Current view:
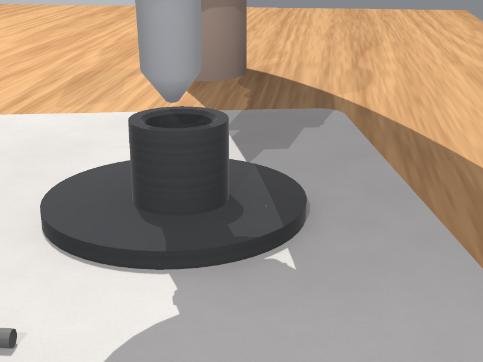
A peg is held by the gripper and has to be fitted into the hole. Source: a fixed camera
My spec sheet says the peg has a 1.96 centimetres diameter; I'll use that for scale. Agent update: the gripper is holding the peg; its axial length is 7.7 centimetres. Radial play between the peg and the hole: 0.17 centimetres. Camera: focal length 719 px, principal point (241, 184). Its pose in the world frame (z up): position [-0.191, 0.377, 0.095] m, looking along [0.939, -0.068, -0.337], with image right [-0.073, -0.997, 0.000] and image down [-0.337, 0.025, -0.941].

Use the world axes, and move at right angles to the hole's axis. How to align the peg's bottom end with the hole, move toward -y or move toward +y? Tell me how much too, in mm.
1.8 mm -y
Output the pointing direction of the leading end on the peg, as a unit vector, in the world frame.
[0.31, 0.00, -0.95]
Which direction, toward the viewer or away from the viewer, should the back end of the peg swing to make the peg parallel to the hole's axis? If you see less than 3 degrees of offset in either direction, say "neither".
Away
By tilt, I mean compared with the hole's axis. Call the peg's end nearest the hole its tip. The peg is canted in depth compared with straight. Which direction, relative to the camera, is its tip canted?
Away from the camera
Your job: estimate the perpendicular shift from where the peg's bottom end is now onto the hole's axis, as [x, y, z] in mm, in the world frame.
[1.2, -1.8, 0.0]
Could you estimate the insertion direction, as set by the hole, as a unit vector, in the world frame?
[0.00, 0.00, -1.00]
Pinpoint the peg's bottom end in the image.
(172, 98)
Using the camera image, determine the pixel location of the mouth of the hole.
(178, 118)
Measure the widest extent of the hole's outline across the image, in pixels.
69
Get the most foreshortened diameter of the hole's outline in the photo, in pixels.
17
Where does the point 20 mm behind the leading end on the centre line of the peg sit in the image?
(170, 43)
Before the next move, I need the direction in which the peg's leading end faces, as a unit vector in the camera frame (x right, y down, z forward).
[-0.02, 0.79, 0.61]
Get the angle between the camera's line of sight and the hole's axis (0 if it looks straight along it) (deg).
76
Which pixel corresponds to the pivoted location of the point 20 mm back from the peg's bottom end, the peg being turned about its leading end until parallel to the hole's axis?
(170, 37)
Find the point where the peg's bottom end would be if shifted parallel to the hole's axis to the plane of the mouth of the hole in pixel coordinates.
(173, 119)
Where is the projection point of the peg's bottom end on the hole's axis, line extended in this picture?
(178, 97)
